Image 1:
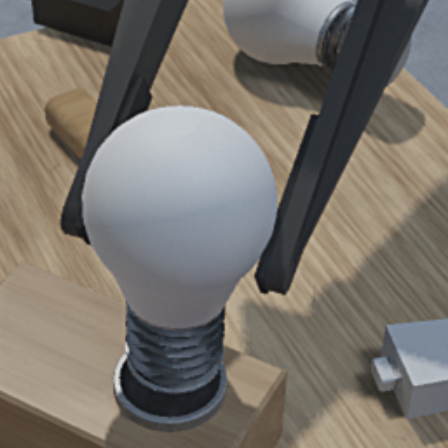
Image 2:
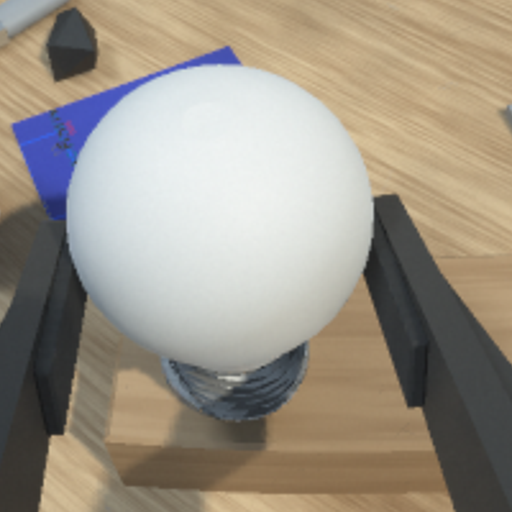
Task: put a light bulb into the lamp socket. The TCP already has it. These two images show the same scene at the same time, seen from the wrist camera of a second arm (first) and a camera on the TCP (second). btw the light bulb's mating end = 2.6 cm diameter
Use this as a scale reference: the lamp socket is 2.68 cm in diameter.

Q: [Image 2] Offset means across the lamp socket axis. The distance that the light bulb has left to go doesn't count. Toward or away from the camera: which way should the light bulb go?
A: Away from the camera
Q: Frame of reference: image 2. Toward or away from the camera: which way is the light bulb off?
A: Toward the camera
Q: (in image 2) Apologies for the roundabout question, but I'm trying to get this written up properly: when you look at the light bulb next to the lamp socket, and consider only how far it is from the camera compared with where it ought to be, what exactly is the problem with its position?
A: It's too close to the camera
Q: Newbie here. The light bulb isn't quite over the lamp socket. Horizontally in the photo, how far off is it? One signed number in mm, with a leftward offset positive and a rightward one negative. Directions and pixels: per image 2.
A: -1.0 mm
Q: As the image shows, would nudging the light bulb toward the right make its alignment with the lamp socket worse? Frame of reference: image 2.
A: Yes
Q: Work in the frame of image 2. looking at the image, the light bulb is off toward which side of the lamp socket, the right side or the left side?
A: the right side
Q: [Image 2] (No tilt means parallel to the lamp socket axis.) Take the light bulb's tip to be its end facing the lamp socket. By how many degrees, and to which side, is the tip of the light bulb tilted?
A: 2° to the right
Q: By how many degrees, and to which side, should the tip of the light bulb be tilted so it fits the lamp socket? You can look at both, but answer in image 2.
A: 2° to the left
